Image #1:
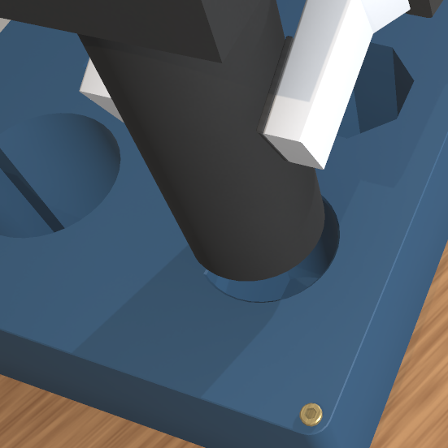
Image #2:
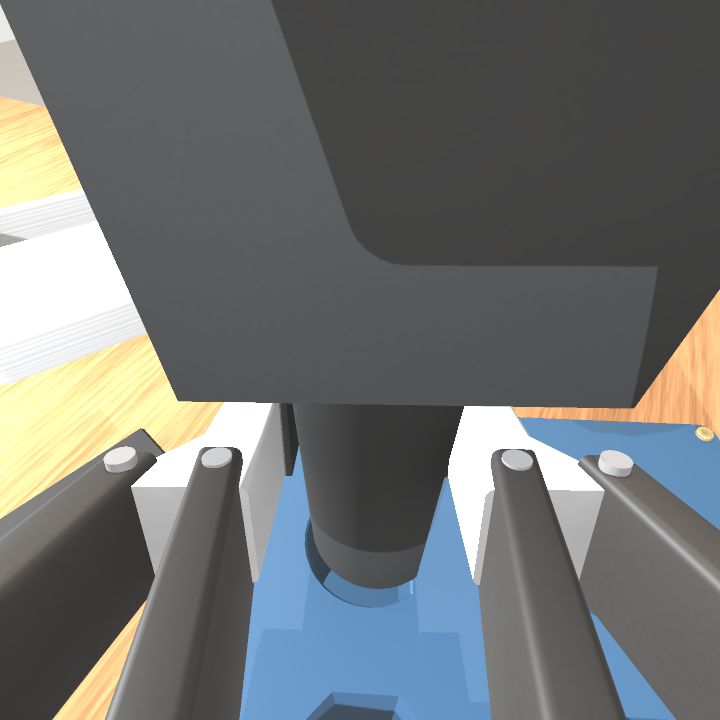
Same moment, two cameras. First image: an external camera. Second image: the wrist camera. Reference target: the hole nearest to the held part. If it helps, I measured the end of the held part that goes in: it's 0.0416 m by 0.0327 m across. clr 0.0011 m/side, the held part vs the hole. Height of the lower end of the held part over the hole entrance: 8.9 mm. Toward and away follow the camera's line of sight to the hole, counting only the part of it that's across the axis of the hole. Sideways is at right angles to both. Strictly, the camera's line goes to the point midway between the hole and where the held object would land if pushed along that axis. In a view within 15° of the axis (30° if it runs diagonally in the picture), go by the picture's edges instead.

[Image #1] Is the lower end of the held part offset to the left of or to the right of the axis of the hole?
Left
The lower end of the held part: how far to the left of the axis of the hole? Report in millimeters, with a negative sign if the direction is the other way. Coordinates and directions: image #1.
1.6
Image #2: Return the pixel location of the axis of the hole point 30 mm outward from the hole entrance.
(372, 492)
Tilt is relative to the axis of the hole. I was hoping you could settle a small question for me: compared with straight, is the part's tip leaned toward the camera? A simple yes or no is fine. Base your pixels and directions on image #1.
Yes
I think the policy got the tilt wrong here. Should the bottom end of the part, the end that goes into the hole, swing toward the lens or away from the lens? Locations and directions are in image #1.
away
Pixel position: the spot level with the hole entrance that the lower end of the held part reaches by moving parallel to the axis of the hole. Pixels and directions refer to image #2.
(375, 534)
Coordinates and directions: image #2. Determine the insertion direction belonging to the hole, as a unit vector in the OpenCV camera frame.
[0.00, 0.70, 0.72]
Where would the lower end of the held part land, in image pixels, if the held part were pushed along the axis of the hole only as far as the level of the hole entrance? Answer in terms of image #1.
(262, 238)
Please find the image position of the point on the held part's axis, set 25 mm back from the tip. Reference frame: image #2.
(379, 485)
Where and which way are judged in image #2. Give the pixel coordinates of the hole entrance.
(371, 536)
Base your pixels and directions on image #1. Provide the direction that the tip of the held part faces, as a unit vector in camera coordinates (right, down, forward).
[0.03, 0.54, 0.84]
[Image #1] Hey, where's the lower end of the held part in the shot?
(256, 223)
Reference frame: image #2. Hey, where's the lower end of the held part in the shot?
(376, 522)
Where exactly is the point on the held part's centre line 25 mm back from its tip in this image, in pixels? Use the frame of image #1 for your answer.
(238, 173)
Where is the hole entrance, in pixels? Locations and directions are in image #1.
(268, 238)
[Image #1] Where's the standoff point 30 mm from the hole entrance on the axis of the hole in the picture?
(247, 183)
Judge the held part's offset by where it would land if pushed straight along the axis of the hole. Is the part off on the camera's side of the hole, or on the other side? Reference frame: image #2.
the other side
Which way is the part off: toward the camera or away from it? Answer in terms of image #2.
Away from the camera, 0.7 mm.
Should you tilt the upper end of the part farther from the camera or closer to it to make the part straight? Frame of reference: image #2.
farther
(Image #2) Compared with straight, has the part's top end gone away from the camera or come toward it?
Toward
